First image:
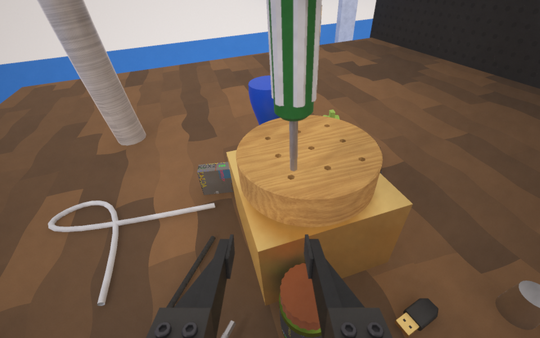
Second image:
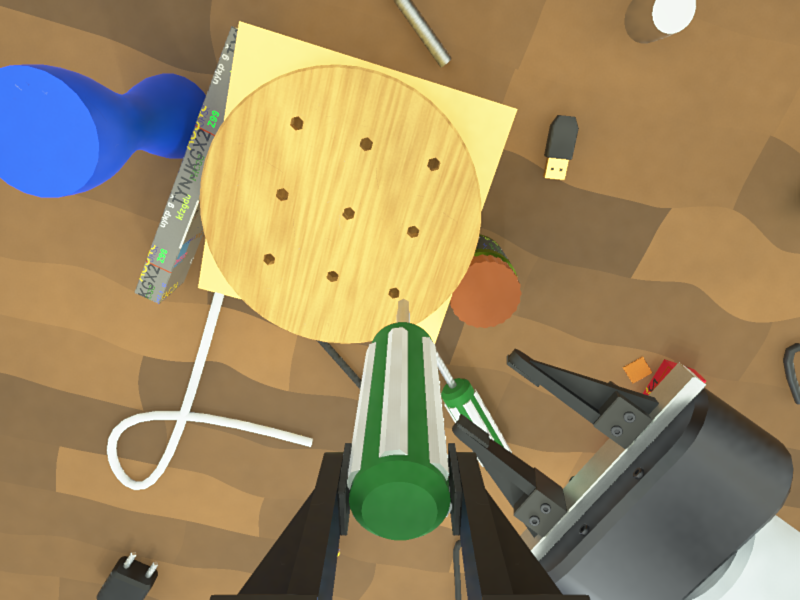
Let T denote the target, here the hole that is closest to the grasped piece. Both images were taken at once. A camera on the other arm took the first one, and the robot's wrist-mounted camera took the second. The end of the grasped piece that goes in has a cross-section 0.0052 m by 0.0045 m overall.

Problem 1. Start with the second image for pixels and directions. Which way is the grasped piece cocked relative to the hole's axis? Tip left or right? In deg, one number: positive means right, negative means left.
1

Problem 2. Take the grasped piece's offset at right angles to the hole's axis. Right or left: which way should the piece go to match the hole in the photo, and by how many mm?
Left, 4.0 mm

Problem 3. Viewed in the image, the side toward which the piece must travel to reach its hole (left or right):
Left

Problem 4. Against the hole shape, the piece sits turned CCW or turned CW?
CCW

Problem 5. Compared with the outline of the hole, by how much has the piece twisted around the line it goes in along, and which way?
Anticlockwise, 16°.

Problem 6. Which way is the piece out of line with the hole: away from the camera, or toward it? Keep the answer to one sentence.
It is out of line away from the camera.

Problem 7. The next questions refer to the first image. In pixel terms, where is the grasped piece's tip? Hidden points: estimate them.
[293, 169]

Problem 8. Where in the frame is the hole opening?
[291, 177]

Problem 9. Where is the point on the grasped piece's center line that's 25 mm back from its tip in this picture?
[293, 137]

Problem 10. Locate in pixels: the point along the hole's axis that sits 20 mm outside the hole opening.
[291, 154]

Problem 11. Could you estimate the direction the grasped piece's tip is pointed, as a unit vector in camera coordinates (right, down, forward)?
[0.06, 0.79, 0.61]

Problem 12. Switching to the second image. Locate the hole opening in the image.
[394, 293]

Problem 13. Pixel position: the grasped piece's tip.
[403, 303]

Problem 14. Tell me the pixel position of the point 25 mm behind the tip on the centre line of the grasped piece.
[403, 329]

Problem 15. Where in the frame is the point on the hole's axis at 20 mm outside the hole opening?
[393, 311]

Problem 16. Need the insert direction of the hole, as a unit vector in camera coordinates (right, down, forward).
[0.00, -0.38, 0.93]

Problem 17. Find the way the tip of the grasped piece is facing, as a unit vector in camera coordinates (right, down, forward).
[0.01, -0.37, 0.93]

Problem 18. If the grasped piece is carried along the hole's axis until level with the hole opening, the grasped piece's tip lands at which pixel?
[403, 295]

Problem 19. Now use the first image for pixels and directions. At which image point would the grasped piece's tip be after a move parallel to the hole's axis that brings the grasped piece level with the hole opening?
[293, 180]
